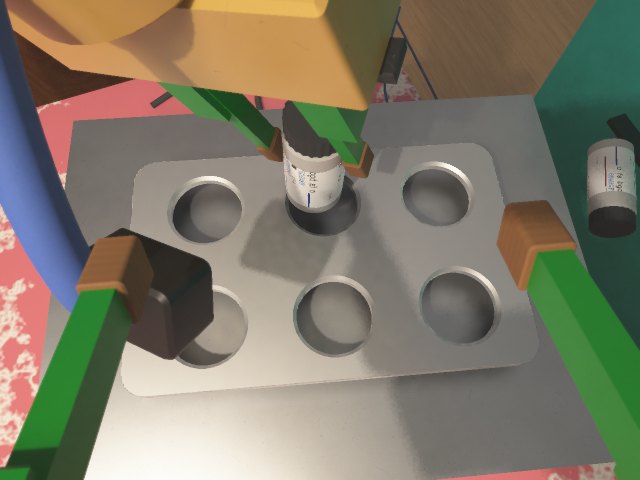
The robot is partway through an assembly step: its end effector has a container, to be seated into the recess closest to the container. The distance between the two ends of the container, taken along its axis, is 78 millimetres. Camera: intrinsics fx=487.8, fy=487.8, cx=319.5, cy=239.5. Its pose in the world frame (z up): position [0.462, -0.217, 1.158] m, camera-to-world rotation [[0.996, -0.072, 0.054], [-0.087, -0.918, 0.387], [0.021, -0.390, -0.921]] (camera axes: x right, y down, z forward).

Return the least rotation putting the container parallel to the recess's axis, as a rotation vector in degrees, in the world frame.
[-2, 0, 0]

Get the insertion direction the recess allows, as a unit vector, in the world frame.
[0.00, 0.00, -1.00]

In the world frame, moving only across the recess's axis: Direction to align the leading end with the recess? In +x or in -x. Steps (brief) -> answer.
Move right ≈ 6.1 mm, along [0.99, -0.12, 0.00]
Move away from the camera ≈ -7.7 mm, along [0.12, 0.99, 0.00]
x: 6.1 × 0.99 + -7.7 × 0.12 = 5.1 mm
So: +x

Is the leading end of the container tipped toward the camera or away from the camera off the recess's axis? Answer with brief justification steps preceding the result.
Leading end at [313, 188]
50 mm back along its center line: [315, 146]
If it were straight, that would be at [314, 143]
The difference has a component of 3.1 px toward the camera
At about 1.59 px/mm, that's 3.1 / 1.59 = 1.9 mm
Its rear end leans asin(1.9 / 50) = 2° that way, so its leading end points away from the camera
So: away

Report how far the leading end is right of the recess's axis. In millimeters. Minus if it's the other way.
-6.1

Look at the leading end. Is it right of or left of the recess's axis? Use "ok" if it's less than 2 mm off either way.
left

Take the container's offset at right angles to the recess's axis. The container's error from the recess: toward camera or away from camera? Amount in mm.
Away from camera, 7.7 mm.

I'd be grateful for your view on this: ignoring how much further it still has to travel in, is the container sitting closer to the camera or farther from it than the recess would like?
farther
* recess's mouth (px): [323, 201]
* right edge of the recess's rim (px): [357, 202]
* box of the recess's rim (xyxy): [288, 171, 357, 233]
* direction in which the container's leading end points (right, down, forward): [-0.03, 0.35, 0.93]
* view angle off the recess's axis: 28 degrees
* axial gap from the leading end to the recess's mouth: 1.6 mm
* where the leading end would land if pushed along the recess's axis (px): [313, 190]
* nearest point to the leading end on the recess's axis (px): [323, 200]
